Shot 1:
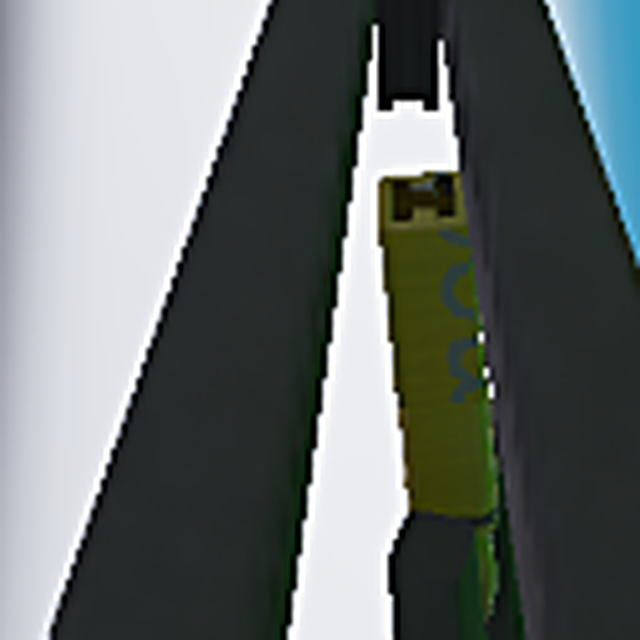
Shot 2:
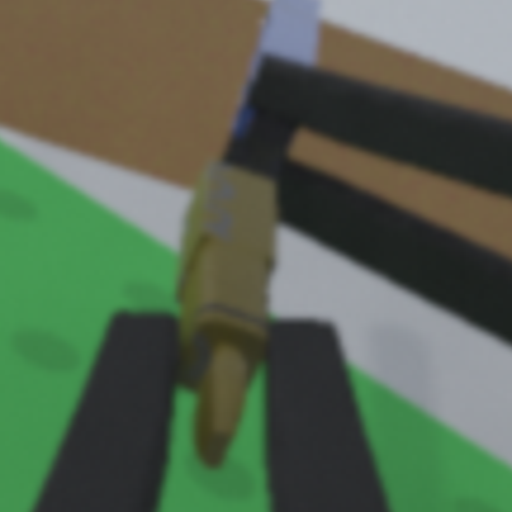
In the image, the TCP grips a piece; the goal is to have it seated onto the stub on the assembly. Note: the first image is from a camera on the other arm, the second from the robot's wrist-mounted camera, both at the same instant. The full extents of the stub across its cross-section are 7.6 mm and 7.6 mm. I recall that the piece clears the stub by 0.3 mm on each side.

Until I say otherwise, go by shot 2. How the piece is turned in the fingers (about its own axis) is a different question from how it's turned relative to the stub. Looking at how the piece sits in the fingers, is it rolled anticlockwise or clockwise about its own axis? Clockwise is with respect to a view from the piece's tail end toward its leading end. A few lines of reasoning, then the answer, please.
Across its leading end, its midline runs from (194, 189) to (263, 214)
Square in the fingers, that would run from (192, 199) to (266, 203)
So it's rolled about 19° clockwise
=> clockwise
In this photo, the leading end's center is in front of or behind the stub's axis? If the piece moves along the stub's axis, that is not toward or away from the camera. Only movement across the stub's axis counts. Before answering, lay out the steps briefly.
Shot 2: leading end at (229, 201), stub at (259, 162)
Shot 1: leading end at (423, 198), stub at (407, 91)
Let g be the gap along the axis, d the offset away from shot 2's camera, and s the offset to the right in shot 2
s ≈ -3.3 mm
In shot 2 it looks 7.0 mm out along the axis: 0.31 g + 0.95 d + 0.02 s = 7.0
In shot 1 it looks 12.8 mm out along the axis: 0.8 g + 0.08 d + 0.6 s = 12.8
Solving: g = 18.3 mm, d = 1.5 mm
=> behind
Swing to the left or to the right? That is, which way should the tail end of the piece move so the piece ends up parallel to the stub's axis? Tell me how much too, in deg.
left, 5 degrees
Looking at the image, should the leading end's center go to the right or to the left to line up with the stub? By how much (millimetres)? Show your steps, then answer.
Leading end at (229, 201), stub at (259, 162)
Gap along the axis ≈ 18.3 mm
Pushed straight on, it lands at (238, 165)
Its miss has a component of 19.7 px to the left
Scale that way ≈ 5.9 px/mm
Offset = 19.7 / 5.9 = 3.3 mm
=> right, 3.3 mm
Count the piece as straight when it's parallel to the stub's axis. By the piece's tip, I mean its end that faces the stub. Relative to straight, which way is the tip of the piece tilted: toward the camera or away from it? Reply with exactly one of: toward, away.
toward
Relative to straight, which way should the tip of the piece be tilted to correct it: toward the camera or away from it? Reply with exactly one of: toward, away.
away
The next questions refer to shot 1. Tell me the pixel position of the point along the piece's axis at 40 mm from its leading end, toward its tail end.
(450, 472)
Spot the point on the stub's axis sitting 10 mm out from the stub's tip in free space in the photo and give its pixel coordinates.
(407, 160)
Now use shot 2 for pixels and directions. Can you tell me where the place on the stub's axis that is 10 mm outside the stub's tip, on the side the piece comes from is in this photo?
(255, 181)
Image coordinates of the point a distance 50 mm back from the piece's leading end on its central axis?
(220, 383)
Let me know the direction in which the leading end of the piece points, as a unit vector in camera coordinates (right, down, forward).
[0.02, -0.28, 0.96]
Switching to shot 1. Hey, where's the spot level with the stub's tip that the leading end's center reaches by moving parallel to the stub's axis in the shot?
(423, 74)
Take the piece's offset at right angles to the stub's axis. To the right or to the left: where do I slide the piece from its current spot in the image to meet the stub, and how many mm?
To the left, 1.9 mm
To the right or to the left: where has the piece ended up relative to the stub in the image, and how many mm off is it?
To the right, 1.9 mm
